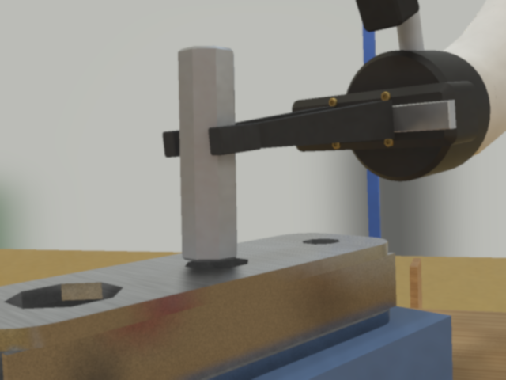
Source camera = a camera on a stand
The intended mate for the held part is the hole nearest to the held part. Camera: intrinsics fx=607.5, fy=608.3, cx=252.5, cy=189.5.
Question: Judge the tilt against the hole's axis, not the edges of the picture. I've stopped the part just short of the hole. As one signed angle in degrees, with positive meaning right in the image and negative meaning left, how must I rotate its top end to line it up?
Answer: -1.6°
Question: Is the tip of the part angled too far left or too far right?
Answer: Too far left
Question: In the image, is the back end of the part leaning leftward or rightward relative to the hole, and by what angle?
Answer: Rightward, 1.6°
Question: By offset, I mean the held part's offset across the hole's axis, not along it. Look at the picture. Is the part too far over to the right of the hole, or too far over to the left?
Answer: left
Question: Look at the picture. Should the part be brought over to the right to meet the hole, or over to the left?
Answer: right
